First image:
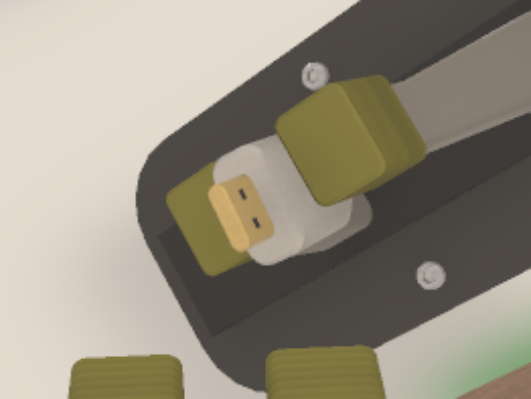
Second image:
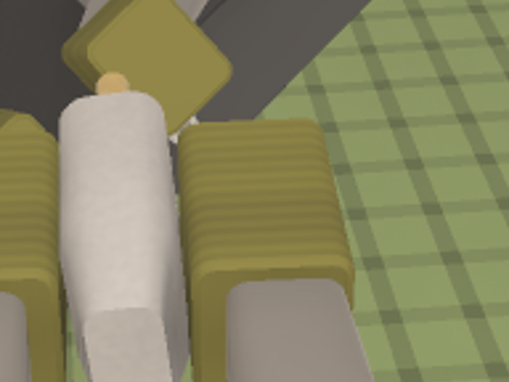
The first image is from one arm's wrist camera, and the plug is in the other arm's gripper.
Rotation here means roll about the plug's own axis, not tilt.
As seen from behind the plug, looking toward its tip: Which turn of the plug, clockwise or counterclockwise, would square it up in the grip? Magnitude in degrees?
Clockwise, 5°
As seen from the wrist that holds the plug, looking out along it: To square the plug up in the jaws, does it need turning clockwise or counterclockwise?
Clockwise
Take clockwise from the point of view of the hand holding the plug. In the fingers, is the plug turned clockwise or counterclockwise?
Counterclockwise
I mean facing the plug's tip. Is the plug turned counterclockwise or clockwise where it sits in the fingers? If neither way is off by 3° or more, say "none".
Clockwise
